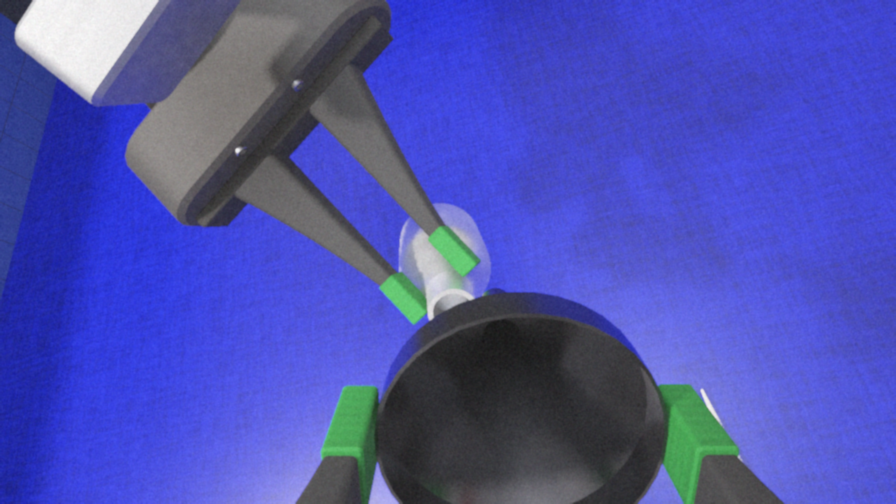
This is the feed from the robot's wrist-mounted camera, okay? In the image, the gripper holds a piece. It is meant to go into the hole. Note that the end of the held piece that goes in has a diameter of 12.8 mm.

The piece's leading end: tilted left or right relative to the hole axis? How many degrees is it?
Right, 4.8 deg

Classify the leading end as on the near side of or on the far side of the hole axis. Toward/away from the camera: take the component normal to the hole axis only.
Near side
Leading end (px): [495, 301]
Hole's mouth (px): [453, 312]
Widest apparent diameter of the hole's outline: 41 px
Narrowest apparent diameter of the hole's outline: 37 px
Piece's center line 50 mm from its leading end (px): [510, 388]
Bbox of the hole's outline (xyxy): [432, 293, 473, 330]
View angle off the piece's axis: 25.2 deg

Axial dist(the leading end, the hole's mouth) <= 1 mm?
No
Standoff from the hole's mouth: 16.2 mm
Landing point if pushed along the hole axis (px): [488, 283]
